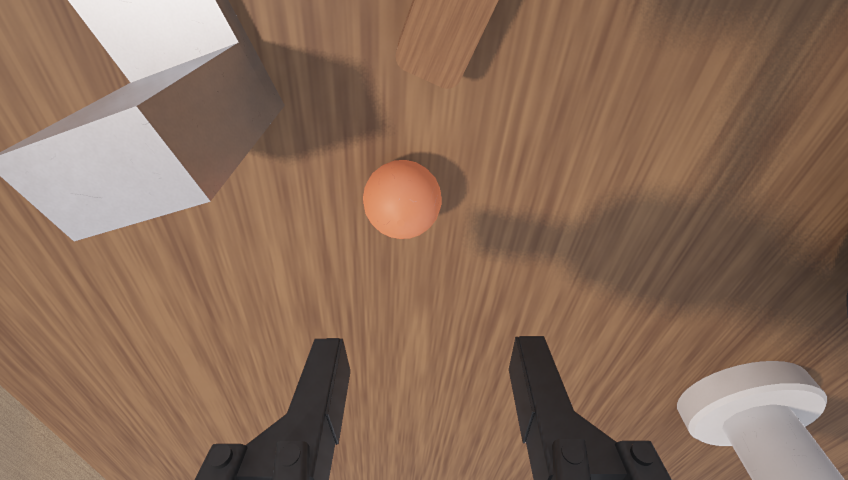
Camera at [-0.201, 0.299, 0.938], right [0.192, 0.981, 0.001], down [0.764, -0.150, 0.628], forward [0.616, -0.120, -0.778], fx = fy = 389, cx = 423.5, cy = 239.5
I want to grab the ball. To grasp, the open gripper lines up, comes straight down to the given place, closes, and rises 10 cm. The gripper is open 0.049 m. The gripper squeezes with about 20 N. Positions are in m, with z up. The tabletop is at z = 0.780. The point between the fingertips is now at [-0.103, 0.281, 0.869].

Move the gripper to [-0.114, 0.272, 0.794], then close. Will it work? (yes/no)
yes

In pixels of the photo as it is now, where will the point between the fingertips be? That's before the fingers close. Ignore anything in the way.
[401, 194]

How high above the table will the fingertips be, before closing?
0.014 m

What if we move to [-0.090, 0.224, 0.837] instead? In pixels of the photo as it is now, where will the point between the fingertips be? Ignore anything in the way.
[293, 320]

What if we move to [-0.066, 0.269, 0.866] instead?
[413, 408]

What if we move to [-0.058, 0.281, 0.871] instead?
[451, 430]

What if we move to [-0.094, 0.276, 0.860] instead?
[416, 347]
